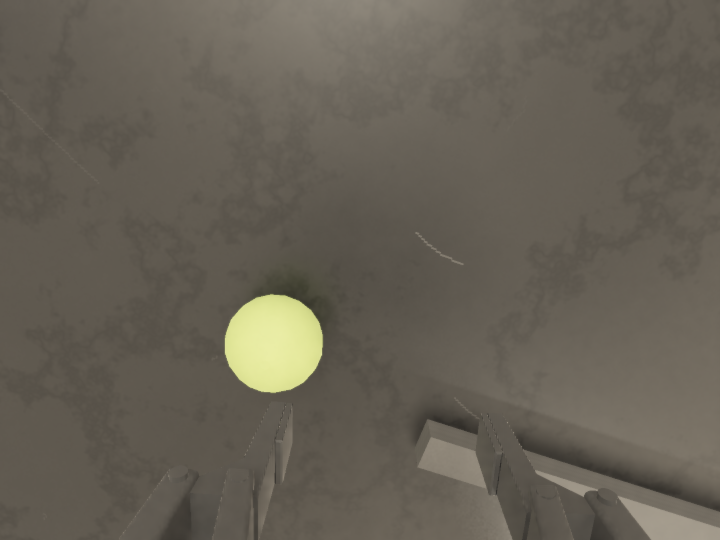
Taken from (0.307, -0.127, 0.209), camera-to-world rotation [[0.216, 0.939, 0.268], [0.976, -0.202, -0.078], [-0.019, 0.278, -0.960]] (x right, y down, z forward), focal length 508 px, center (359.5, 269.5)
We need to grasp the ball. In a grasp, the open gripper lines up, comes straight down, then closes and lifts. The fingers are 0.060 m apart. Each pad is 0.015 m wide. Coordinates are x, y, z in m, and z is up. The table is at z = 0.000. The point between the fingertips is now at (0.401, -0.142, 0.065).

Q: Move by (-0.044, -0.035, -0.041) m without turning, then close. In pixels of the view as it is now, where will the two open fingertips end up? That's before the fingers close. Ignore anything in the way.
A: (191, 280) and (346, 288)

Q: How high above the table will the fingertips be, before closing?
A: 0.024 m

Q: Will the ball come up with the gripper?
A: No

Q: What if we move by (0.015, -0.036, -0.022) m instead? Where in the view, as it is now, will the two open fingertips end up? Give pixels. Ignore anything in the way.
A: (219, 439) and (377, 447)

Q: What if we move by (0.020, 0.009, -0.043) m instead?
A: (341, 401) and (485, 409)

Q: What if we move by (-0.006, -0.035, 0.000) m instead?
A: (186, 426) and (369, 435)

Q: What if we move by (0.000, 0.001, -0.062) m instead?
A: (315, 342) and (451, 349)

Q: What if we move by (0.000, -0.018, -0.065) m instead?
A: (275, 348) and (409, 355)

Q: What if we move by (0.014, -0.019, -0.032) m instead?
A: (267, 414) and (419, 422)

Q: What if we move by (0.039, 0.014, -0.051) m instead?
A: (362, 426) and (498, 433)
